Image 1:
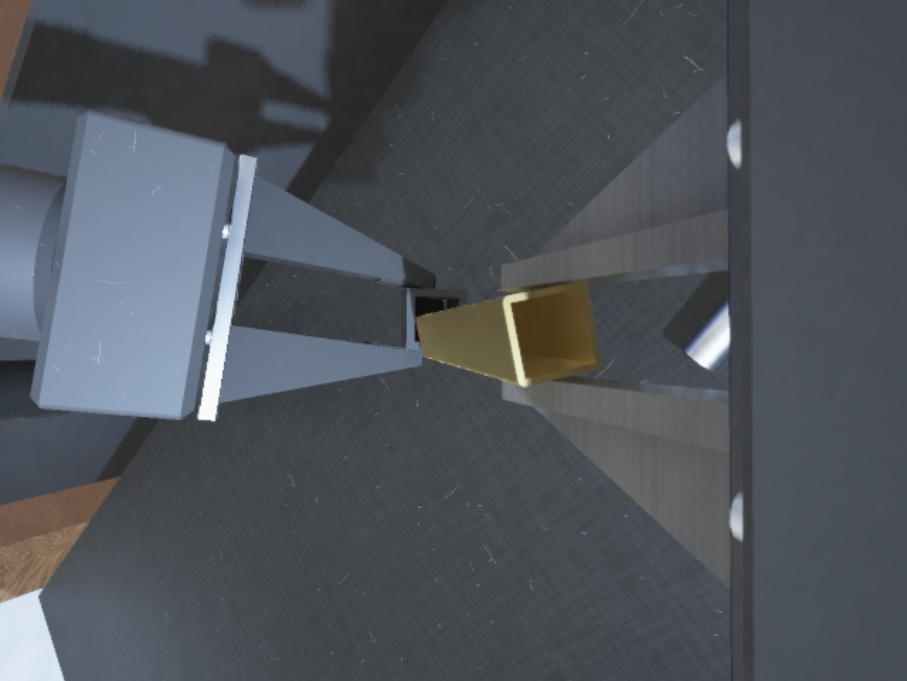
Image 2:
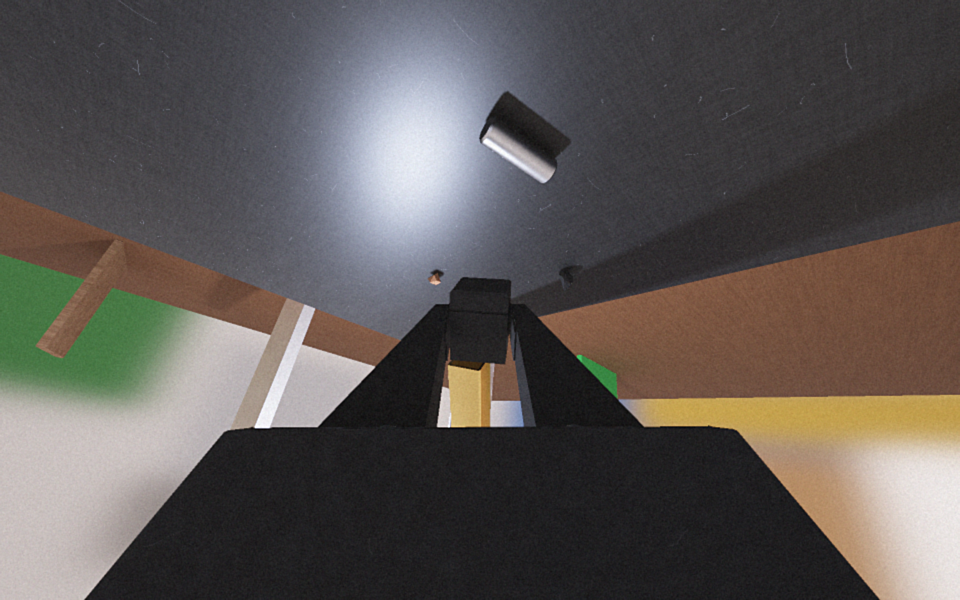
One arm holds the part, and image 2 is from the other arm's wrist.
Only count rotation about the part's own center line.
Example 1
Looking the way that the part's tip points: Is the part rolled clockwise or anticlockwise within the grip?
anticlockwise
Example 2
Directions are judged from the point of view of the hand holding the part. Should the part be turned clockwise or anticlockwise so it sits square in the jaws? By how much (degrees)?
clockwise, 11°
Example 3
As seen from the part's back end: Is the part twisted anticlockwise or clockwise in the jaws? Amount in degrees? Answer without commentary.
anticlockwise, 11°
